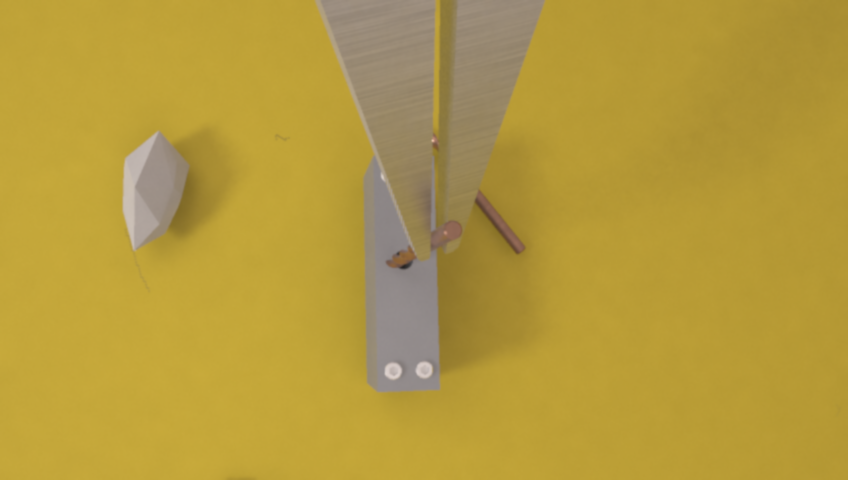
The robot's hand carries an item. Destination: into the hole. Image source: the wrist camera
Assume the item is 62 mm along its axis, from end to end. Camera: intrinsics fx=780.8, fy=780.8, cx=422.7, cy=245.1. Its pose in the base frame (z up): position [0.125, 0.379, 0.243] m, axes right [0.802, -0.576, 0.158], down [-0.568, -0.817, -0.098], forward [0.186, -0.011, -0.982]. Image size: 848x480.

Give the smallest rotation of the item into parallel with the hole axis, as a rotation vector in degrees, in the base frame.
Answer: [-1, -4, 0]
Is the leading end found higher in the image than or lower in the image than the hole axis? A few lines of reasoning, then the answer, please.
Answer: Leading end at [392, 263], hole at [403, 259]
Gap along the axis ≈ 0.3 mm
Pushed straight in, it lands at [392, 263]
Its miss has a component of 3.5 px down in the image
Scale that way ≈ 3.66 px/mm
Offset = 3.5 / 3.66 = 1.0 mm
Answer: lower
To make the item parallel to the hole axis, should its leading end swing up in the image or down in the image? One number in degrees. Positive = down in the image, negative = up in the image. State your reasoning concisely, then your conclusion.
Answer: Leading end at [392, 263]
50 mm back along its center line: [437, 238]
If it were straight, that would be at [420, 244]
The difference has a component of 6.9 px up in the image
At about 4.75 px/mm, that's 6.9 / 4.75 = 1.5 mm
Its rear end leans asin(1.5 / 50) = 2° that way, so its leading end points down in the image
Answer: -2
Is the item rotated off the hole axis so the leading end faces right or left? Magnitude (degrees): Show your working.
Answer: Leading end at [392, 263]
50 mm back along its center line: [437, 238]
If it were straight, that would be at [420, 244]
The difference has a component of 17.2 px right
At about 4.72 px/mm, that's 17.2 / 4.72 = 3.6 mm
Its rear end leans asin(3.6 / 50) = 4° that way, so its leading end points left
Answer: left, 4°
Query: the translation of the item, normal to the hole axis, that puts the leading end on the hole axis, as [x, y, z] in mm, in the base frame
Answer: [3.1, -1.1, 0.0]
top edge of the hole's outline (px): [403, 250]
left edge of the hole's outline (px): [393, 259]
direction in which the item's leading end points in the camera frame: [-0.23, 0.13, 0.97]
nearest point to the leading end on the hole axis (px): [403, 259]
